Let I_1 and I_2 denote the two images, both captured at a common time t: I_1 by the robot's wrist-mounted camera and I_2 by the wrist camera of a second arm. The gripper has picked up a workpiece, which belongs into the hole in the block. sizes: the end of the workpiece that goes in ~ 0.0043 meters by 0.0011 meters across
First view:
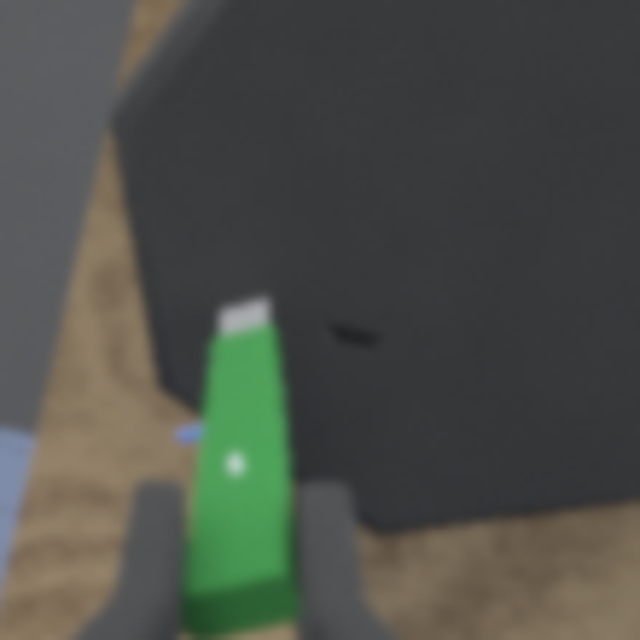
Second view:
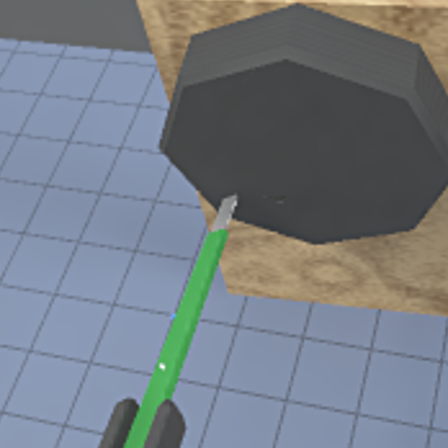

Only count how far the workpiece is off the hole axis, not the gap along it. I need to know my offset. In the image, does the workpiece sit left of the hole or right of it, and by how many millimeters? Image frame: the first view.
Left of it, 10 mm

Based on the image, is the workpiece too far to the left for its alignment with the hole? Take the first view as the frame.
Yes

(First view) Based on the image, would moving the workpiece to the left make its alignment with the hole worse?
Yes

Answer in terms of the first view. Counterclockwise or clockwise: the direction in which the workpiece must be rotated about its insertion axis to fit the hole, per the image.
clockwise

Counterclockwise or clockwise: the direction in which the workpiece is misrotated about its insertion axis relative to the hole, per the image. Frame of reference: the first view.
counterclockwise

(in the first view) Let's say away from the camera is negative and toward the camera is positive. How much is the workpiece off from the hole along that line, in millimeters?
+4 mm

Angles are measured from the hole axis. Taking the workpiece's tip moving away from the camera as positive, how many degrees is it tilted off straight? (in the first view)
8°

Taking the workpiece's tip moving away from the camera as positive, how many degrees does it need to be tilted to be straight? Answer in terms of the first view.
-8°

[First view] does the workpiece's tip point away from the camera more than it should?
yes
